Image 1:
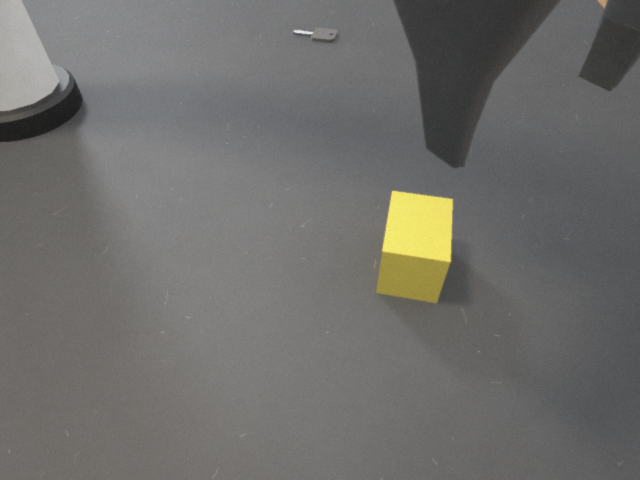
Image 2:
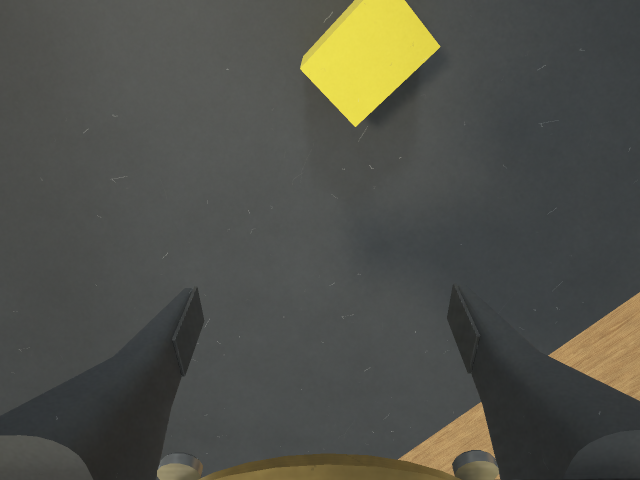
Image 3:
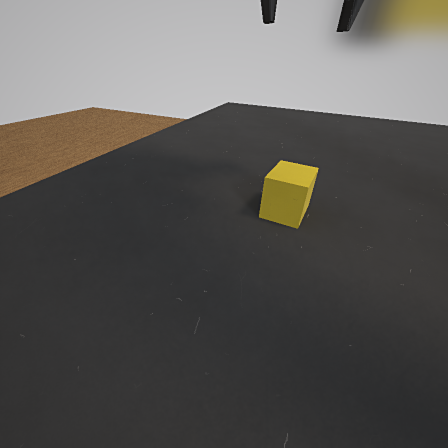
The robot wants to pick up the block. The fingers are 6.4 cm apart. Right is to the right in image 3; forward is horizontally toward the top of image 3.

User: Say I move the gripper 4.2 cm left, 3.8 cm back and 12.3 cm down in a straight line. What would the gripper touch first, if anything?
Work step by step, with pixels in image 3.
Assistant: Path of the gripper's tip: (307, 27) to (241, 193)
Height above the table: 13.3 cm to 1.0 cm
After 10.7 cm, a finger hits the block at (288, 161).
Answer: The block
